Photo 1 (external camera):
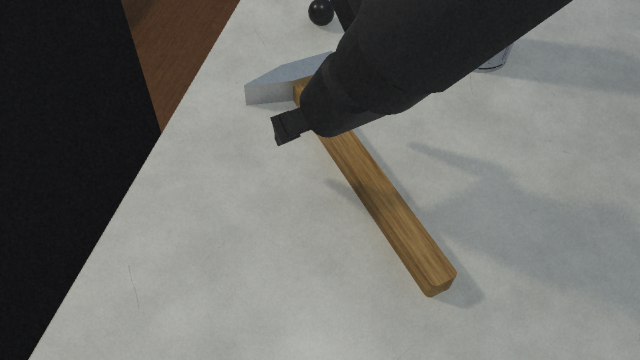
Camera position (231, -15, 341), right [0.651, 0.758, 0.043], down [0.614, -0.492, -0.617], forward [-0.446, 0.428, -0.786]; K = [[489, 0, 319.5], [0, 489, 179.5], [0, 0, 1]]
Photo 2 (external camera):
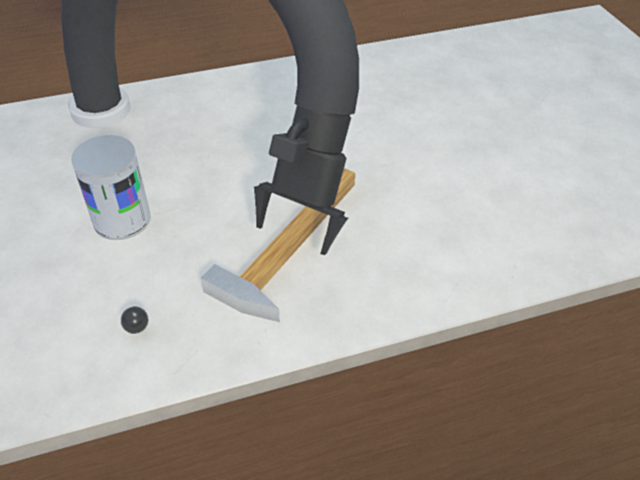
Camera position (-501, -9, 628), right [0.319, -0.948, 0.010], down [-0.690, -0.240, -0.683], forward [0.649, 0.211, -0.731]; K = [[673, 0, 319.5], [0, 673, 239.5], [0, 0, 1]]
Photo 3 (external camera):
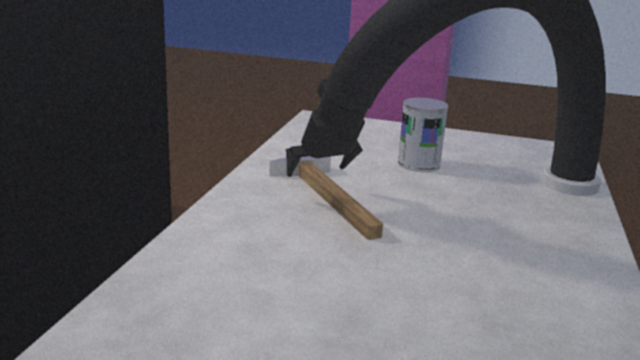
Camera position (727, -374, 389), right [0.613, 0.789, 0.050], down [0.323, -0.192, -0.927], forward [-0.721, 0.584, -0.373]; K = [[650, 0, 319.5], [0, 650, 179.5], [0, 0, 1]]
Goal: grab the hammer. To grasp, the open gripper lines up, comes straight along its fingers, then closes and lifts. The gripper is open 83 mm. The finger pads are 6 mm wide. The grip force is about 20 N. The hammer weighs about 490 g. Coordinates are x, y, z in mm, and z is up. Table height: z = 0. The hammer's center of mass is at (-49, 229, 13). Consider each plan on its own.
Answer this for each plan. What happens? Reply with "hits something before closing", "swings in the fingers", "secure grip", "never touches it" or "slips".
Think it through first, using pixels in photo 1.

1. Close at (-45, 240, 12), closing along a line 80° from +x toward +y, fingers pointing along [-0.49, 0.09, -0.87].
Open fingertips: (282, 101) and (354, 75)
Their height above the table: 12 mm
Way in: clear.
The fingers overlap it by 10 mm from their tips.
Width at the pads: 23 mm
Once gripped, the pads press on it head-on.
Weight: about 490 g
Center of mass: (308, 89)
The pads can hold that.
Answer: secure grip

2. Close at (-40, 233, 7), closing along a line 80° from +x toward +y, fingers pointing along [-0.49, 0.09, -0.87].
Open fingertips: (280, 111) and (351, 84)
Their height above the table: 7 mm
Way in: clear.
The fingers overlap it by 16 mm from their tips.
Width at the pads: 23 mm
Once gripped, the pads press on it head-on.
Weight: about 490 g
Center of mass: (308, 89)
The pads can hold that.
Answer: secure grip

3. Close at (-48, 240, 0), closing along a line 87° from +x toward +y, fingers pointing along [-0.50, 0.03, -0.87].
Open fingertips: (283, 111) and (348, 79)
Their height above the table: 0 mm
Way in: a finger hits the table at (349, 81).
Answer: hits something before closing
